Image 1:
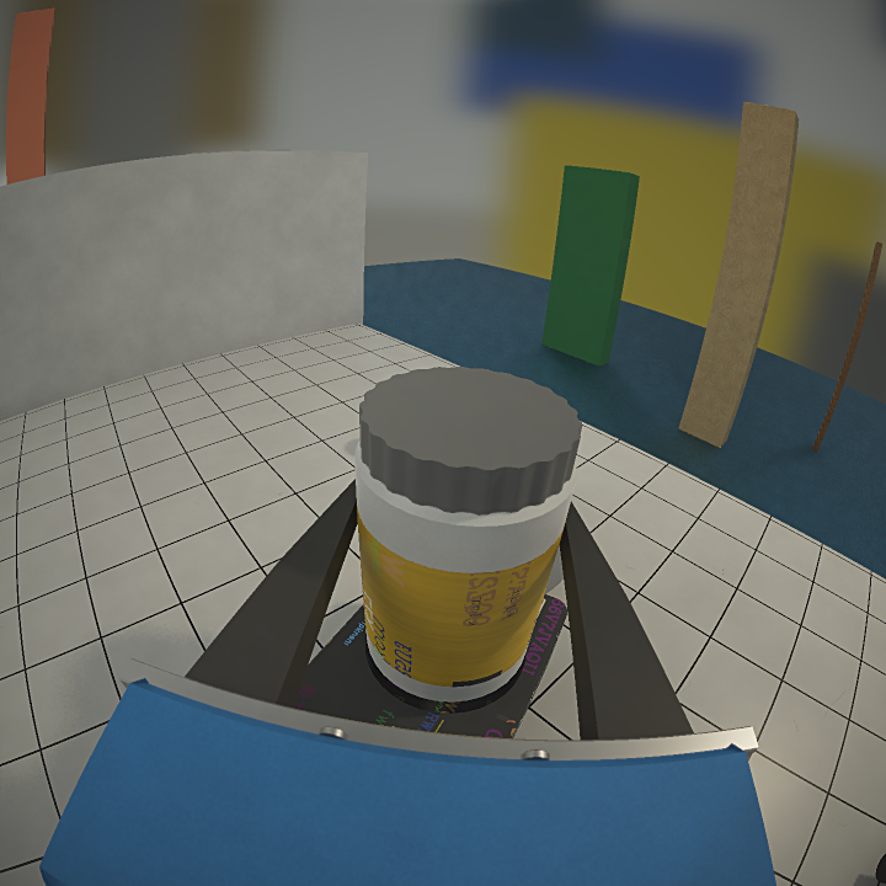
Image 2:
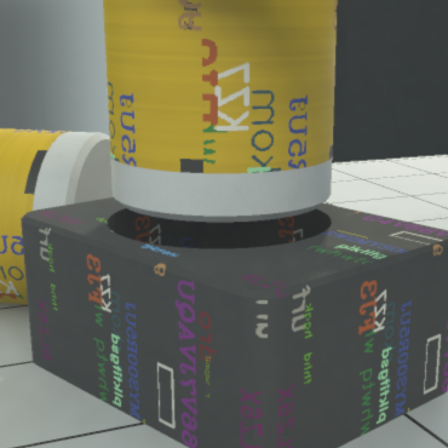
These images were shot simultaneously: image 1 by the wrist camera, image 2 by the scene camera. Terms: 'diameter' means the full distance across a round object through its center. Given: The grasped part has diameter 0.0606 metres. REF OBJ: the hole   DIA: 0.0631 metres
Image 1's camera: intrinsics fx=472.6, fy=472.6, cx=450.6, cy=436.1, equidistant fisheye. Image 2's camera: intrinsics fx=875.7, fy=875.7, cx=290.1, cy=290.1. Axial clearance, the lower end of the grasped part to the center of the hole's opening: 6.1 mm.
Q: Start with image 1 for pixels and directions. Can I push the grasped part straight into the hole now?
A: Yes. It's lined up and straight, so push it straight in.
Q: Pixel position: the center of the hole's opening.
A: (446, 643)
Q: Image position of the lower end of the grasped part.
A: (447, 635)
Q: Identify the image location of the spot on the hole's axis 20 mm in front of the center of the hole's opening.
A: (449, 611)
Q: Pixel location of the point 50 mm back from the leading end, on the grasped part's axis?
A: (457, 540)
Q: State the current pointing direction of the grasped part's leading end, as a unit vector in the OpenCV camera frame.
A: [-0.07, 0.87, 0.49]
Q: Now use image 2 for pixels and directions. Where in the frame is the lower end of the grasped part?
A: (222, 198)
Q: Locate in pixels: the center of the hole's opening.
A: (220, 219)
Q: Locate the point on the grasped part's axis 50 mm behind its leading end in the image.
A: (221, 10)
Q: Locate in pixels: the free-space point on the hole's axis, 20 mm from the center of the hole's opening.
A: (219, 148)
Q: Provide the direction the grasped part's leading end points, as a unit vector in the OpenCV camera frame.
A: [-0.02, 0.95, 0.31]
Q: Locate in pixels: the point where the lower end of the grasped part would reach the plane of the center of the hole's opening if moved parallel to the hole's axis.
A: (222, 219)
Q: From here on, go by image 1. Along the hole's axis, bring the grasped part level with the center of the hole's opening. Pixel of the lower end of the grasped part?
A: (446, 644)
